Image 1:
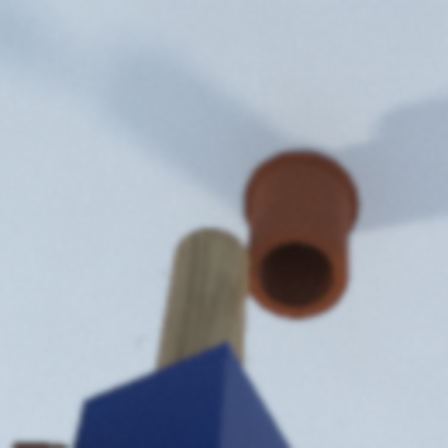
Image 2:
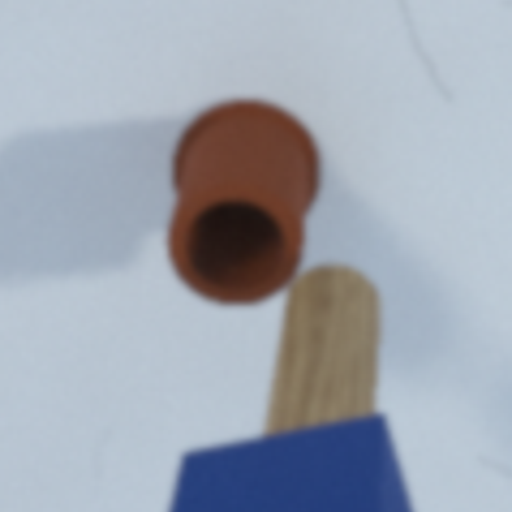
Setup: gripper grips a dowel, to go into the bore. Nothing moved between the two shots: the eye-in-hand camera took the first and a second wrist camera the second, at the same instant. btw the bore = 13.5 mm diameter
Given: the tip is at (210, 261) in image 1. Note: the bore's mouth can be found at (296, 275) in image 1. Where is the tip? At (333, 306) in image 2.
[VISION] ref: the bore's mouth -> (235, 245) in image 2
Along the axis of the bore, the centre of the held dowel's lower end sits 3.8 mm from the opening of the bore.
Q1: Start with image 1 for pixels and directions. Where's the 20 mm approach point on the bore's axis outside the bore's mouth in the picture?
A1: (291, 341)

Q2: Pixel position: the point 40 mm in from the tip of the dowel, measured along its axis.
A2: (195, 401)

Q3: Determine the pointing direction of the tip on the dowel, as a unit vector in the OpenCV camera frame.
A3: [0.05, -0.60, 0.80]

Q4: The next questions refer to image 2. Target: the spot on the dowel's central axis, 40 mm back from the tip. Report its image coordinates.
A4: (314, 478)

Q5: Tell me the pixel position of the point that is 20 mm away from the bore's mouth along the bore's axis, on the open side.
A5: (224, 315)

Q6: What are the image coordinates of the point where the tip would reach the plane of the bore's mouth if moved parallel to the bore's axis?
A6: (333, 293)

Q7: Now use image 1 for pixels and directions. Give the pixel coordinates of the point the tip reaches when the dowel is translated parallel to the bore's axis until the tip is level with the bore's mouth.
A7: (213, 249)

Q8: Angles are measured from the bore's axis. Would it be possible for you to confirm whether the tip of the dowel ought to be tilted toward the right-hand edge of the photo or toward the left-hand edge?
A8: It ought to be tilted toward the right-hand edge.

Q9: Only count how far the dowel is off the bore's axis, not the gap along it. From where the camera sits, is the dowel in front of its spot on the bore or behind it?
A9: in front

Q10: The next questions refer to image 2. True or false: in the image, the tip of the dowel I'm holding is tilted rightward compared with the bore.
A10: True

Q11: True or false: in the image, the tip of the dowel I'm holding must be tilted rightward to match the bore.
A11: False
